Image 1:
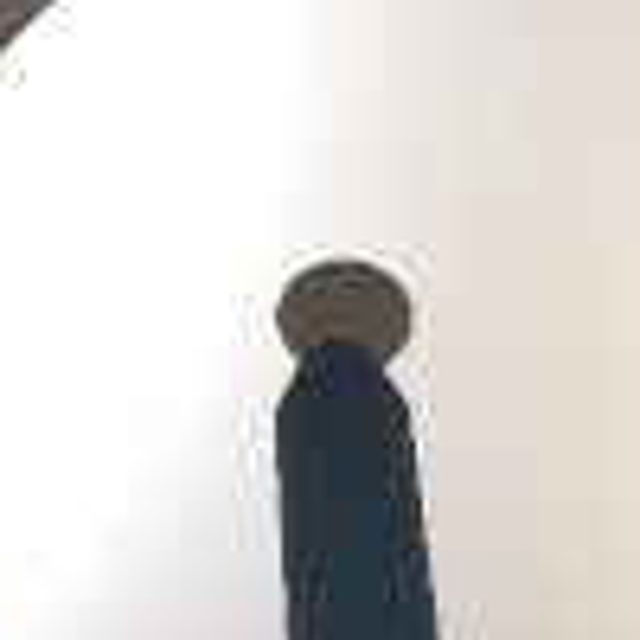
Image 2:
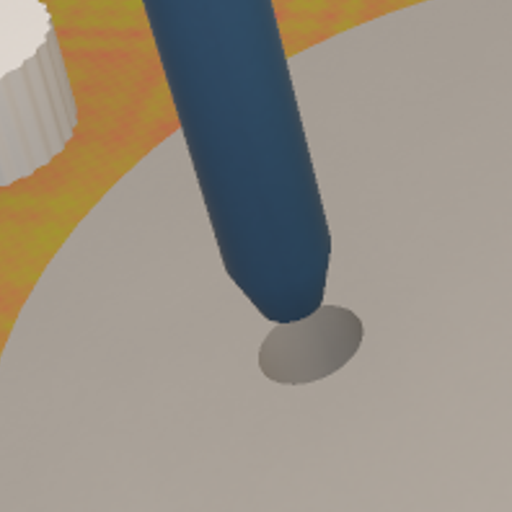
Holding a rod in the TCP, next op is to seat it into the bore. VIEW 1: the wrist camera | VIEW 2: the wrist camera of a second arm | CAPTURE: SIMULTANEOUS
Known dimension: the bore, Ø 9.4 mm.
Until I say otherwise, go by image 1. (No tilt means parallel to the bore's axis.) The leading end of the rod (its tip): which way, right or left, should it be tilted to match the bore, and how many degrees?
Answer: Right, 5°
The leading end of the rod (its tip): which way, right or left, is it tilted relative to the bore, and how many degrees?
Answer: Left, 5°
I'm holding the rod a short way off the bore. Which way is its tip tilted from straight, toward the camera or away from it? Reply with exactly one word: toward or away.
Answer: toward
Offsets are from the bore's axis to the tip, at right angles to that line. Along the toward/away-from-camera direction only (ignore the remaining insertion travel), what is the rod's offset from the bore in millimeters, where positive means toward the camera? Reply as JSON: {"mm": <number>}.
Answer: {"mm": -0.6}
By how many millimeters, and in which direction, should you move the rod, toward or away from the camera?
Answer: 0.6 mm toward the camera
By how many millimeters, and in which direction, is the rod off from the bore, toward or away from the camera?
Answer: 0.6 mm away from the camera
